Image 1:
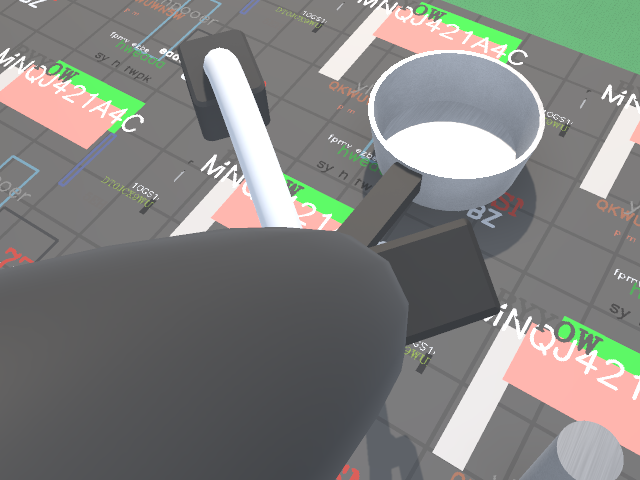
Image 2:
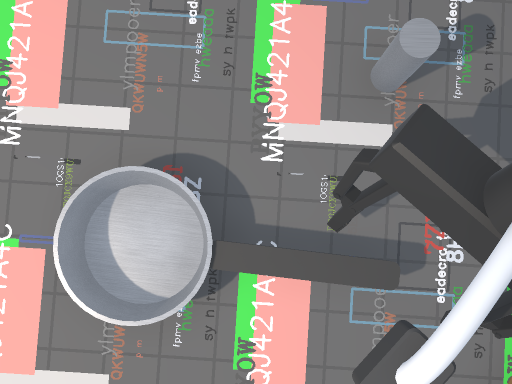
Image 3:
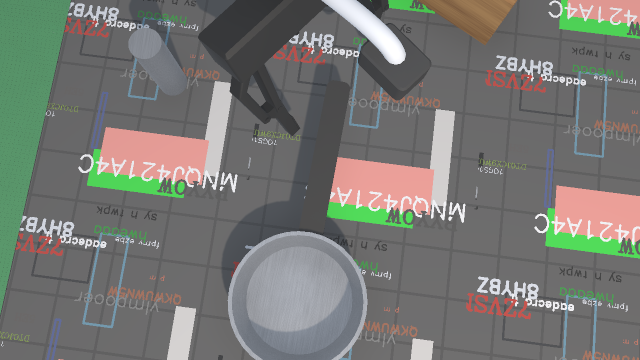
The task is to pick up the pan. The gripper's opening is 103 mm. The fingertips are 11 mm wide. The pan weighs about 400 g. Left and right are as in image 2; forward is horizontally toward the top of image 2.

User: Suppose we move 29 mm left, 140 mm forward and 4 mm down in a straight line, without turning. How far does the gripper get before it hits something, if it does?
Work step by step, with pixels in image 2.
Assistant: Path of the gripper's tip: (391, 272) to (351, 94)
Height above the table: 36 mm to 32 mm
Nothing is in the way.
Answer: All the way
